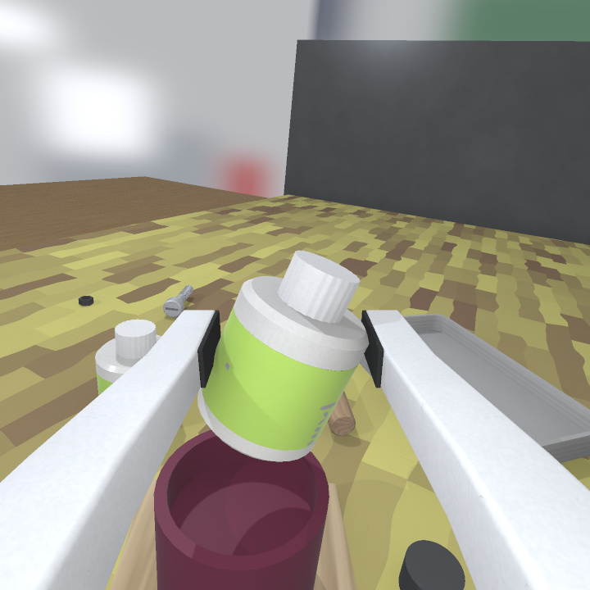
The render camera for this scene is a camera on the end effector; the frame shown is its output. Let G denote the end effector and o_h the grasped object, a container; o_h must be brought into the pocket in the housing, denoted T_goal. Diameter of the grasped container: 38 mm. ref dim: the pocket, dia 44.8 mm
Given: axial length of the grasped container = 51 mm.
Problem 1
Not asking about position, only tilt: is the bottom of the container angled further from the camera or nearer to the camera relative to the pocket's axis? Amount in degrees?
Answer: Nearer, 3°
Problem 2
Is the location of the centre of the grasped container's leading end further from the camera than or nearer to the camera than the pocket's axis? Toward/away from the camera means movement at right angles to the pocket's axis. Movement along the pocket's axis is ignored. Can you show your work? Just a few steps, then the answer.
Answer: Bottom at [256, 417], pocket at [244, 483]
Gap along the axis ≈ 18.9 mm
Pushed straight in, it lands at [252, 465]
Its miss has a component of 18.2 px further from the camera
Scale that way ≈ 2.56 px/mm
Offset = 18.2 / 2.56 = 7.1 mm
Final answer: Further
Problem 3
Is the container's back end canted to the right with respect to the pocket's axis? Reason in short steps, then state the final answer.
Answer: Bottom at [256, 417]
50 mm back along its center line: [325, 270]
If it were straight, that would be at [268, 259]
The difference has a component of 58.6 px to the right
At about 3.81 px/mm, that's 58.6 / 3.81 = 15.4 mm
Its back end leans asin(15.4 / 50) = 18° that way, so its bottom points to the left
Final answer: Yes
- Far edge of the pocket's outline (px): [248, 431]
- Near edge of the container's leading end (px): [254, 458]
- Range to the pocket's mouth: 13.5 cm
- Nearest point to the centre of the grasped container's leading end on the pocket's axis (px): [247, 433]
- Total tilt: 18°
